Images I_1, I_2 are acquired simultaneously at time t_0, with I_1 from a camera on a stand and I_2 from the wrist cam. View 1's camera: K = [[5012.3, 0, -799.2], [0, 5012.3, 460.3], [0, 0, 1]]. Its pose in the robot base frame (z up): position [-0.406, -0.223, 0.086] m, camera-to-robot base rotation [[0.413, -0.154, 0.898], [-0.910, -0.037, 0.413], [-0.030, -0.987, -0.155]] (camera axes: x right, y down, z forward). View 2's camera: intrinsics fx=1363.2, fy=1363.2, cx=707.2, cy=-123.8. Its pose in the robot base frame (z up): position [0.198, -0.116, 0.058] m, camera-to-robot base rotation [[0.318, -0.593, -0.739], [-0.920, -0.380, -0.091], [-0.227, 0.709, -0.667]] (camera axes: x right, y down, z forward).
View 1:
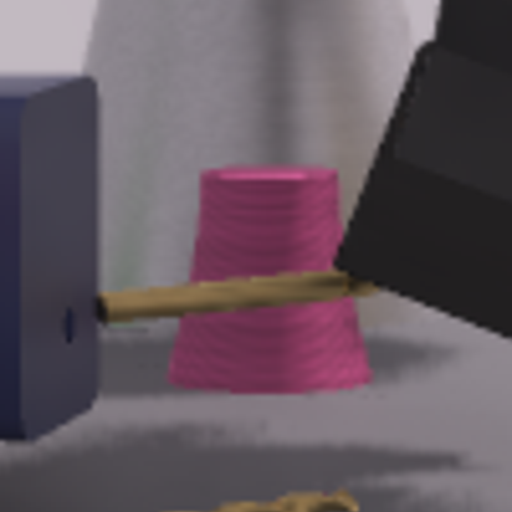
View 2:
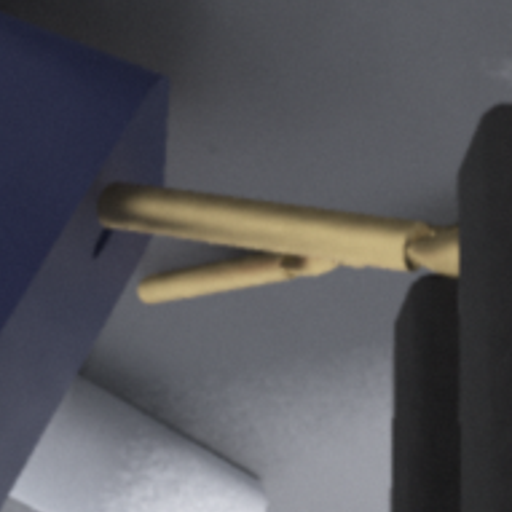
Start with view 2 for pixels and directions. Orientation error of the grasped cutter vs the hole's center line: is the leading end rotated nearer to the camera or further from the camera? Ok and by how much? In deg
32.7° further
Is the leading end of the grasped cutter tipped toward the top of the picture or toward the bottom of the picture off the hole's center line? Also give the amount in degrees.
8.7° down
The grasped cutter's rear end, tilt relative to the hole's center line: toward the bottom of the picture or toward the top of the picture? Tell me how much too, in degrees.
8.7° up
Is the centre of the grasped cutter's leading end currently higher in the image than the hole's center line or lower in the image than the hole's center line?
Higher
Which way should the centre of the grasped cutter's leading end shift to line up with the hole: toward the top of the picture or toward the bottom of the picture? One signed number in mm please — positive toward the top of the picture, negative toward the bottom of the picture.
-2.3
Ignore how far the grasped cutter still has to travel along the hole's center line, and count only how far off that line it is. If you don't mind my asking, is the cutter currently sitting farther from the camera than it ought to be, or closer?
closer
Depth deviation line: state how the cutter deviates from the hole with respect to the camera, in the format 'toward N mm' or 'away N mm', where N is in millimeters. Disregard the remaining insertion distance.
toward 7.9 mm
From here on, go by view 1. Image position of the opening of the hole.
(69, 325)
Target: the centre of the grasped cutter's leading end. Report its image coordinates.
(98, 308)
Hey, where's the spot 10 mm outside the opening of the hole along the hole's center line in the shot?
(166, 328)
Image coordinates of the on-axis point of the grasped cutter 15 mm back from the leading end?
(237, 294)
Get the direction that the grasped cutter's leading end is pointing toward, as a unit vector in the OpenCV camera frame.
[-0.98, 0.10, -0.15]
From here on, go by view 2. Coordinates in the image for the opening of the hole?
(105, 235)
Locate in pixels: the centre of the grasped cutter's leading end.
(110, 203)
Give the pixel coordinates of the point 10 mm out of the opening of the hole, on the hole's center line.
(228, 281)
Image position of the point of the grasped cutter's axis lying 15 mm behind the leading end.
(279, 227)
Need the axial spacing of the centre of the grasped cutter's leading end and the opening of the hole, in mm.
0.9
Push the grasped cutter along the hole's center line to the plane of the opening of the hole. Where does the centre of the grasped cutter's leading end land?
(99, 199)
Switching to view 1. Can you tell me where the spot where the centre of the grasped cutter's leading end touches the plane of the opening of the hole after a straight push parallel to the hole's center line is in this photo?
(90, 308)
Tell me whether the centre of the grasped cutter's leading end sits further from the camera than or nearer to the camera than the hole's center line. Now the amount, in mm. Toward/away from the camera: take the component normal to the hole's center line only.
8.1 mm further
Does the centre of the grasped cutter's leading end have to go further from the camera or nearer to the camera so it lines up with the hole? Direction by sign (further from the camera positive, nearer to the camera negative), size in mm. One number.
-8.1
